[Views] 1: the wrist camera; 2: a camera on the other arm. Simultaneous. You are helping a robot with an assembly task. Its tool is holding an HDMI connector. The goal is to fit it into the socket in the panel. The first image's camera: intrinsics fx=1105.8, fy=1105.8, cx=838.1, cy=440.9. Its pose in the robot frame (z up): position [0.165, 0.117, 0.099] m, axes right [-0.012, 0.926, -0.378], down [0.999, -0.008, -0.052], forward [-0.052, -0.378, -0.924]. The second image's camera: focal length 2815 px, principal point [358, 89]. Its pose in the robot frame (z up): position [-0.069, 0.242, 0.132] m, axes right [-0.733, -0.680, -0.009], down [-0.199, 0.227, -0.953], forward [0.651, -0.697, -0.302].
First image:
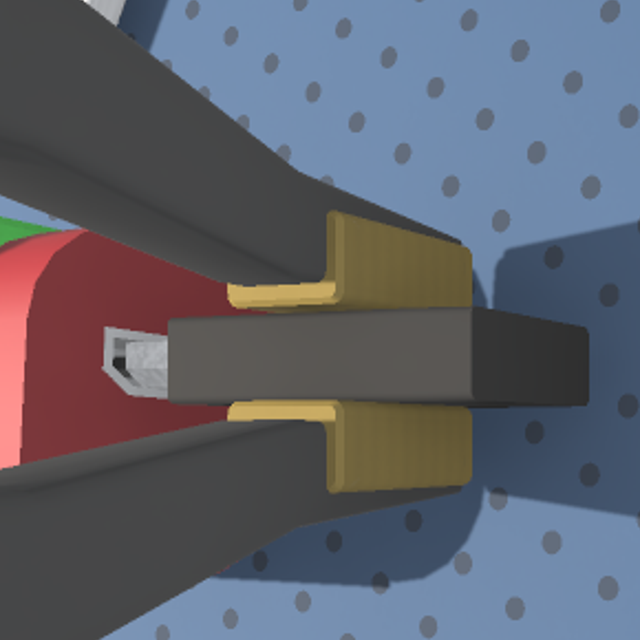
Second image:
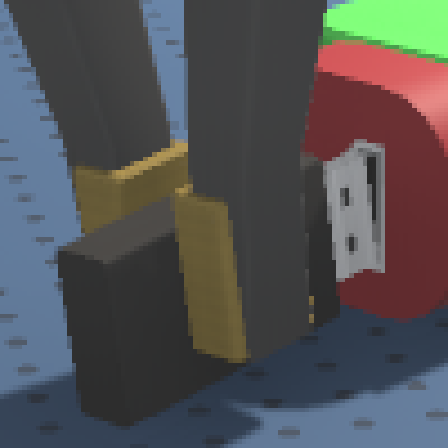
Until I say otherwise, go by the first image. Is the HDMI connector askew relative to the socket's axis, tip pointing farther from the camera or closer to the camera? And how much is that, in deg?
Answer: 5.2° closer
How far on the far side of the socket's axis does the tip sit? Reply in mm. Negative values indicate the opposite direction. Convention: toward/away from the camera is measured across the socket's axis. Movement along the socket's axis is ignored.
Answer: 0
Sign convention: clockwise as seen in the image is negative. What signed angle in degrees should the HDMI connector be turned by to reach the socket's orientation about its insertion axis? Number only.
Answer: -3.0
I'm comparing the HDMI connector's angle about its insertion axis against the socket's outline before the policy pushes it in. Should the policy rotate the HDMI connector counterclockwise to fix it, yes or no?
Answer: No.
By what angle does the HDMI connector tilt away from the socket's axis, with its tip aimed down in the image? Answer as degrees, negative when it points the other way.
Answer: -1.0
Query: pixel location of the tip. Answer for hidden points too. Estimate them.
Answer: [181, 368]
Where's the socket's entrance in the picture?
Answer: [177, 368]
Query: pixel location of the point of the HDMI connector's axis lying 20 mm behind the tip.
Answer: [333, 365]
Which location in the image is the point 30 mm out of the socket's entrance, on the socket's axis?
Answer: [389, 358]
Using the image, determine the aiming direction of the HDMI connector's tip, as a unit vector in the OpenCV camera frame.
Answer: [-0.96, 0.00, 0.29]
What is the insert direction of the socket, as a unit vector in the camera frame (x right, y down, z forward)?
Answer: [-0.93, 0.01, 0.38]
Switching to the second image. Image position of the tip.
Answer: [359, 205]
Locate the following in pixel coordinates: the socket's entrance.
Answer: [364, 204]
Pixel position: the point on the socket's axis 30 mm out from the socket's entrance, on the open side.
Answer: [186, 270]
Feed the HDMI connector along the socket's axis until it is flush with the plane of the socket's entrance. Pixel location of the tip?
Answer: [363, 203]
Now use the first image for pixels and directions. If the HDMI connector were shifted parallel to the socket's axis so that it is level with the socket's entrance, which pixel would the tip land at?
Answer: [176, 369]
